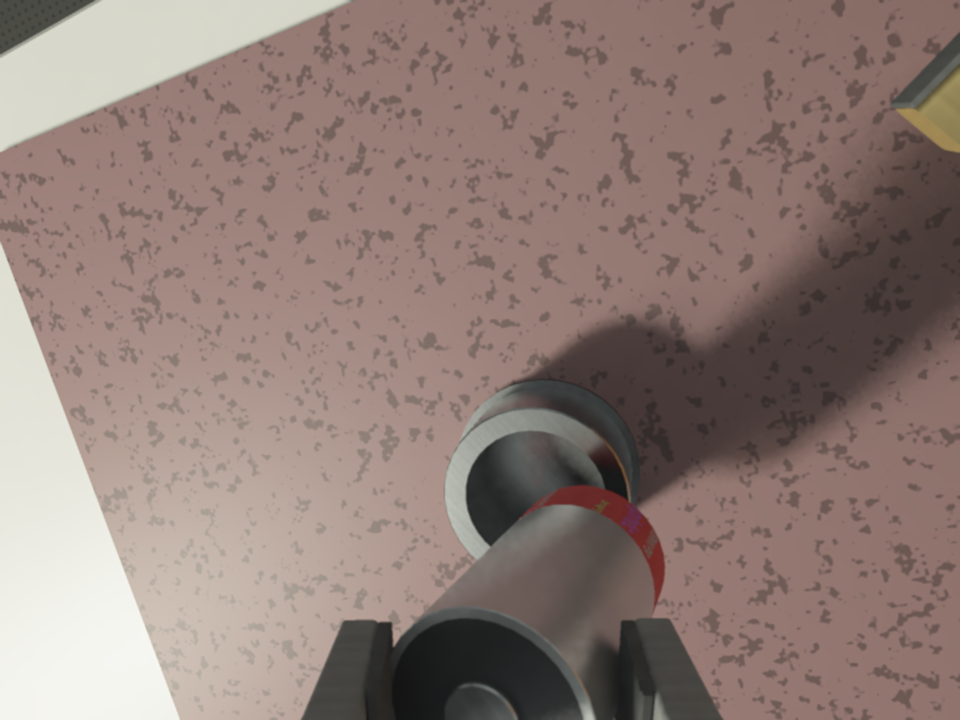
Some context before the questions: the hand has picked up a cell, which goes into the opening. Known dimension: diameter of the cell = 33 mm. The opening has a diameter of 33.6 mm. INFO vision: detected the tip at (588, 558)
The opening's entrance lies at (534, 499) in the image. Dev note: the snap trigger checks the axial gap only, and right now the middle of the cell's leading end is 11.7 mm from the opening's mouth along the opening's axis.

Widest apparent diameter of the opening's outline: 144 px
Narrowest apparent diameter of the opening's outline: 132 px
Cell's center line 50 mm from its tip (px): (510, 678)
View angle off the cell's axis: 26°
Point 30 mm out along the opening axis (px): (512, 554)
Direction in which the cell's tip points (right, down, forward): [0.38, -0.13, 0.92]
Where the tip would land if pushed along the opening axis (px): (592, 536)
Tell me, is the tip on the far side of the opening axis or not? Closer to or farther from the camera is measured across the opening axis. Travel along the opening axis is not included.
Yes
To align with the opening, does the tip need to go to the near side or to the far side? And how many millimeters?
Near side, 5 mm
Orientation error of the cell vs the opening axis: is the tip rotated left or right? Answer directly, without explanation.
Right
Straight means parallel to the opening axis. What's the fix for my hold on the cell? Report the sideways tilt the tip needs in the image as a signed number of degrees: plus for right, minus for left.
-10°
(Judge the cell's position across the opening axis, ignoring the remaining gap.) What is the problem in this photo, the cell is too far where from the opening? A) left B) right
B
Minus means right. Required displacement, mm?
15 mm
